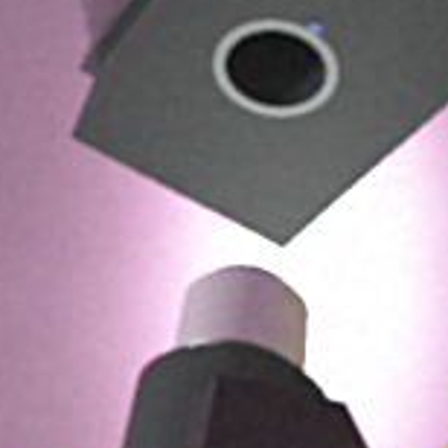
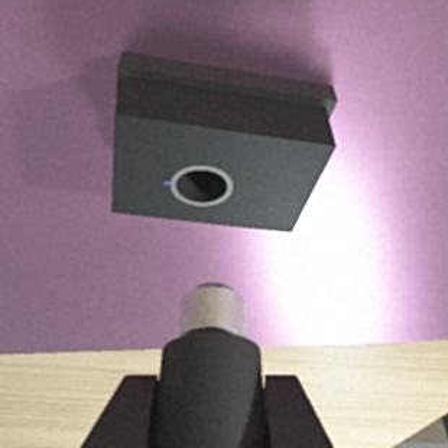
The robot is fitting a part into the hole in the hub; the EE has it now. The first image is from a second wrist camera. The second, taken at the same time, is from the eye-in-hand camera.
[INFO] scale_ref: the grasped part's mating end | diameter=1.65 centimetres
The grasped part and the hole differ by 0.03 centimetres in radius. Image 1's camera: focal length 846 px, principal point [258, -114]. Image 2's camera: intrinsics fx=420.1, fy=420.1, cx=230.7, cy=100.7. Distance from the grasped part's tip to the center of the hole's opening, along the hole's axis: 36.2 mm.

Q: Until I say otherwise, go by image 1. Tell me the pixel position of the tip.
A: [248, 290]
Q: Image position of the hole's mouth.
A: [275, 69]
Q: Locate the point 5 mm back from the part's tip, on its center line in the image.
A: [243, 327]
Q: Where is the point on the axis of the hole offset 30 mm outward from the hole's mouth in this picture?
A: [253, 223]
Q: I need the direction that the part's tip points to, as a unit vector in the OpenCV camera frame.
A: [0.11, -0.51, 0.85]
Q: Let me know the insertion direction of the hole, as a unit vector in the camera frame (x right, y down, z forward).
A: [0.12, -0.49, 0.86]
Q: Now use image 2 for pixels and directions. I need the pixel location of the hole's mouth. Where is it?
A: [201, 186]
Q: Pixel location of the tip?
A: [212, 293]
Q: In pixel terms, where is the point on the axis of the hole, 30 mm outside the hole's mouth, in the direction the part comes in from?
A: [195, 274]
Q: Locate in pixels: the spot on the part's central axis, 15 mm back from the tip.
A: [211, 358]
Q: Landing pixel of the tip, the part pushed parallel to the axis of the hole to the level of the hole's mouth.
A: [216, 182]
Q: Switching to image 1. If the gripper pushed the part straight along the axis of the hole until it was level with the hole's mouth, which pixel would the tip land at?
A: [275, 94]
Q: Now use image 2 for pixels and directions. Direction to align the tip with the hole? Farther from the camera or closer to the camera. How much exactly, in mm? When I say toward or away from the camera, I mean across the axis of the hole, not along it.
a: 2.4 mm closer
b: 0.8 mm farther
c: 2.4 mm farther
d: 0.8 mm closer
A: c
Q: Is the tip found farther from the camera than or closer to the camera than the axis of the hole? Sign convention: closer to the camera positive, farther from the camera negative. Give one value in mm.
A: 2.4
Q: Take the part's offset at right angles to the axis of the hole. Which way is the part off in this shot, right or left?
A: It's off to the right.
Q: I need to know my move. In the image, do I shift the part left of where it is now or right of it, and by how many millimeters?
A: Left of it, 4.7 mm
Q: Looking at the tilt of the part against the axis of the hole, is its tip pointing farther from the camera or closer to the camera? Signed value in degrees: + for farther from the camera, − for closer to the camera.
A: 0
